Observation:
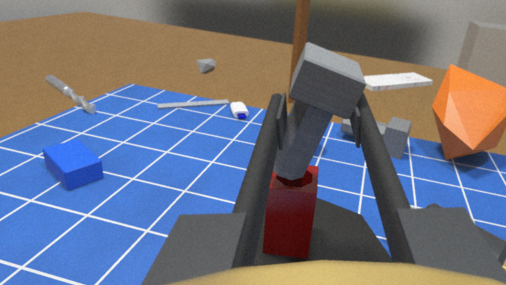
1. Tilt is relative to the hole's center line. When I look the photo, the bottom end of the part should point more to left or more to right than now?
right
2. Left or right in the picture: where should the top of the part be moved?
Left
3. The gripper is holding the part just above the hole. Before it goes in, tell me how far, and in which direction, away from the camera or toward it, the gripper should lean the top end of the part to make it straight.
2 degrees, away from the camera
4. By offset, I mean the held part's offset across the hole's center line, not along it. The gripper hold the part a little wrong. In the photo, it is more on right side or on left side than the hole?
Left side
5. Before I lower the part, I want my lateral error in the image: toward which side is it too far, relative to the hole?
The left.
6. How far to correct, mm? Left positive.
-4.9 mm
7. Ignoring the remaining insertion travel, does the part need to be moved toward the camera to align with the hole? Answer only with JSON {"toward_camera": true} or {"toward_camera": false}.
{"toward_camera": false}
